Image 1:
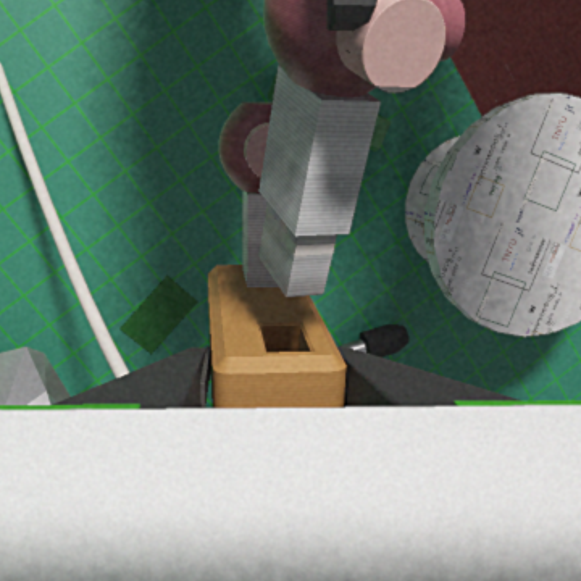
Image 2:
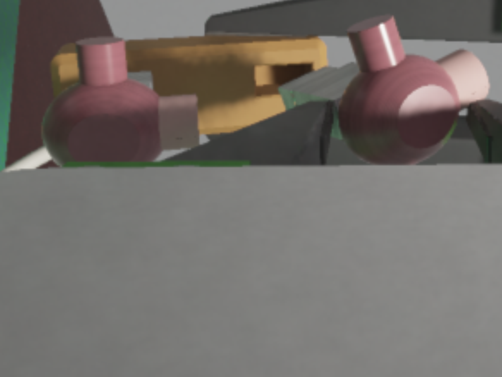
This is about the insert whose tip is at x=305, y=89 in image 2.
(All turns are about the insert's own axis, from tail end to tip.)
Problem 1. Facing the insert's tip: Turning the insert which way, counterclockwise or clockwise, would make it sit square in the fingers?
Counterclockwise
